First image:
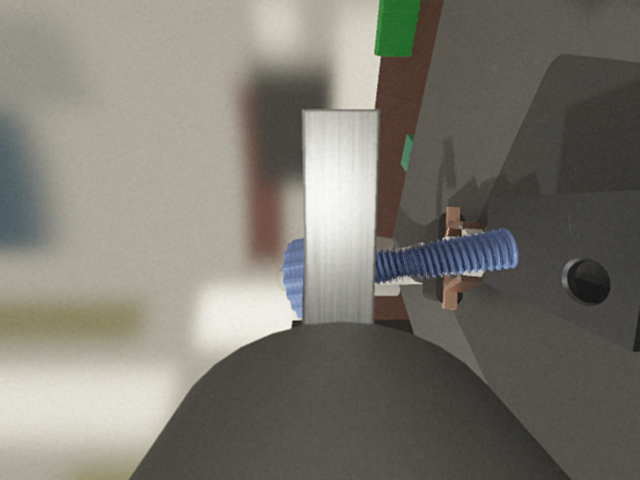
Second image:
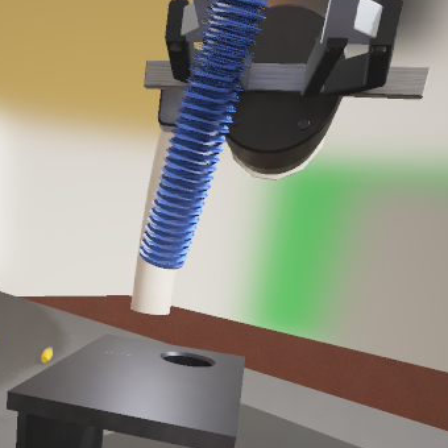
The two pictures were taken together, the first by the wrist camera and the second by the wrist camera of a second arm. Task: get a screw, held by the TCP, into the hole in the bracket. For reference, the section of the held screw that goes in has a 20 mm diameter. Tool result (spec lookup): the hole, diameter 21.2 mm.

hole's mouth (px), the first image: (584, 281)
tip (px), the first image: (509, 247)
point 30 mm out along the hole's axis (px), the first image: (523, 281)
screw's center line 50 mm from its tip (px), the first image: (402, 263)
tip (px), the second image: (161, 259)
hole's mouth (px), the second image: (187, 359)
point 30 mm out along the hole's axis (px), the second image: (198, 288)
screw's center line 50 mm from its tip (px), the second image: (201, 127)
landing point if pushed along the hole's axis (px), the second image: (148, 351)
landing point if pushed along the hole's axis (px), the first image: (591, 247)
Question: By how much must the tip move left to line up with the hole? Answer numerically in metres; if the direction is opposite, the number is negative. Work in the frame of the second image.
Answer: -0.0169
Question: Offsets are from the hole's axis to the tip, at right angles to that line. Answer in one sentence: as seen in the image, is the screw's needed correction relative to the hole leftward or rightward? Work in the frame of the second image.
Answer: Its needed correction is rightward.
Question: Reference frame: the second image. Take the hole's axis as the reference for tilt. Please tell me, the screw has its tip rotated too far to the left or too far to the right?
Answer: Too far to the left.
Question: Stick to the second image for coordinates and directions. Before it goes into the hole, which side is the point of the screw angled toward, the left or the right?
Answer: It's angled toward the left.
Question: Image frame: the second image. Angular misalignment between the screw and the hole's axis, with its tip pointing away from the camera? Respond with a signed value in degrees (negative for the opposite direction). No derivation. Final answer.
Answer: 18
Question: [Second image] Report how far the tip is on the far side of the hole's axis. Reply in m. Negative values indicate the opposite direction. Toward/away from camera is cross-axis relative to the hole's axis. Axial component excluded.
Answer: 0.0038
